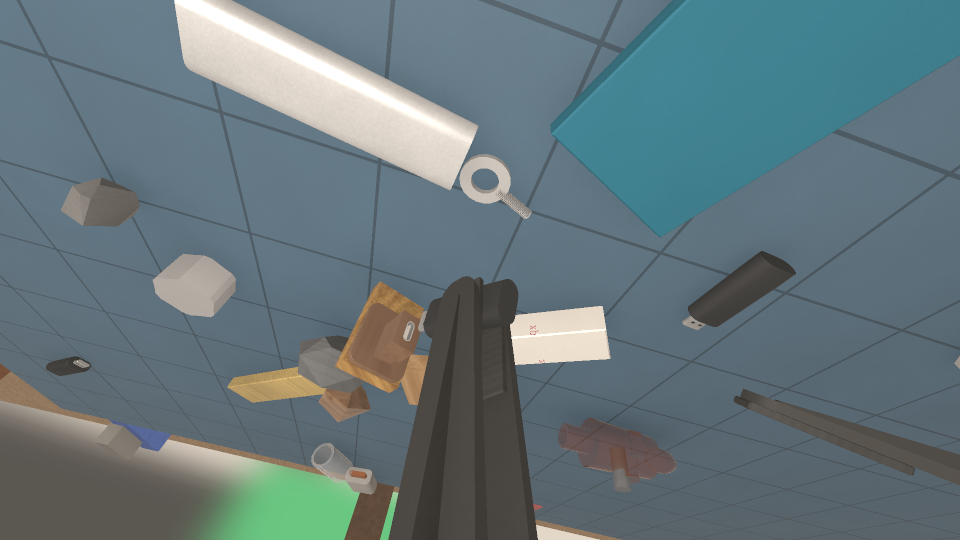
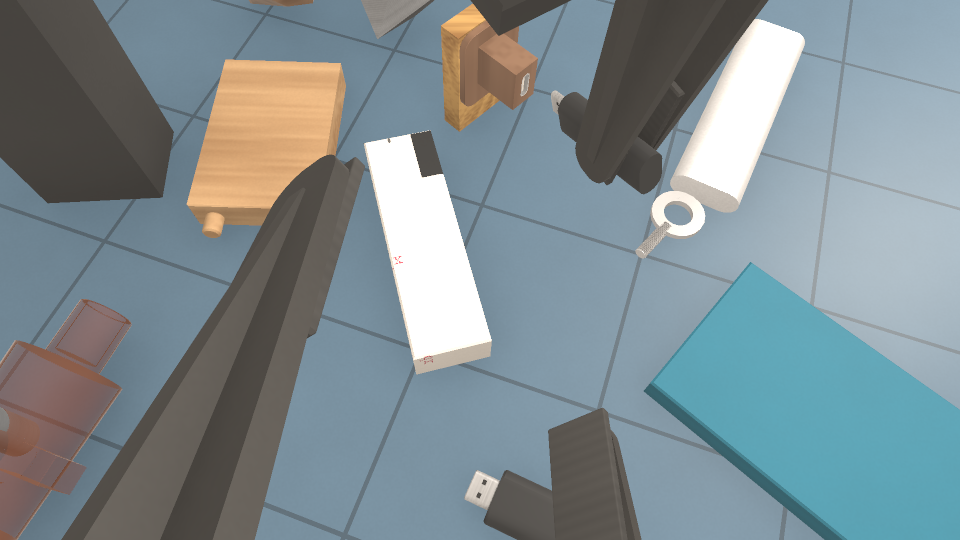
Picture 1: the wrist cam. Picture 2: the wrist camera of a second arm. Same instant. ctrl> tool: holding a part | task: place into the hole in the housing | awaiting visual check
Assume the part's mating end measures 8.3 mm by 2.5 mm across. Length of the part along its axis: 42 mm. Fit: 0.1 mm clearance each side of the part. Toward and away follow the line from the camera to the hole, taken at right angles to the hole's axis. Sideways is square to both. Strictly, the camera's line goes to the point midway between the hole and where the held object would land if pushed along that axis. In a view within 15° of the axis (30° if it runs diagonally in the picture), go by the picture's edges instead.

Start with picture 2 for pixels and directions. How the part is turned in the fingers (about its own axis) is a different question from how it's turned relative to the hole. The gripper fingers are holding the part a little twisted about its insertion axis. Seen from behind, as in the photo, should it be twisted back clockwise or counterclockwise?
Clockwise
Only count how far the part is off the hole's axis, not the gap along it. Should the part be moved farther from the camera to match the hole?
Yes
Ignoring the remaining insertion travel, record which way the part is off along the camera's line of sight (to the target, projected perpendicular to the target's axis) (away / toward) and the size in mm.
Toward, 0.8 mm
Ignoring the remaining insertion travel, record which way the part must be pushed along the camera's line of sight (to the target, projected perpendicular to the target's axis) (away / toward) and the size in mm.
Away, 0.8 mm
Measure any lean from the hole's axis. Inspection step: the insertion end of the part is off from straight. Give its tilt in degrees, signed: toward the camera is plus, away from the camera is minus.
-15.3°
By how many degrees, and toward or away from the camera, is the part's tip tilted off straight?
15.3 degrees, away from the camera.
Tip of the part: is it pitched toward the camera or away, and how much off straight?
Away, 15.3°
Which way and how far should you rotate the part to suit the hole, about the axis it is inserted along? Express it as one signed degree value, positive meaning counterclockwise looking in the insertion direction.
-6.9°
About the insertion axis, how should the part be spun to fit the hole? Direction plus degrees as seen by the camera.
CW 6.9°
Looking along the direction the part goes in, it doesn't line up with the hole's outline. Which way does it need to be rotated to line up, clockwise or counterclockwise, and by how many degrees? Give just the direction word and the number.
clockwise 6.9
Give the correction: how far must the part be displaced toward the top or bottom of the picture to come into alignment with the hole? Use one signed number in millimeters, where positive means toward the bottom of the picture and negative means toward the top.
+1.5 mm
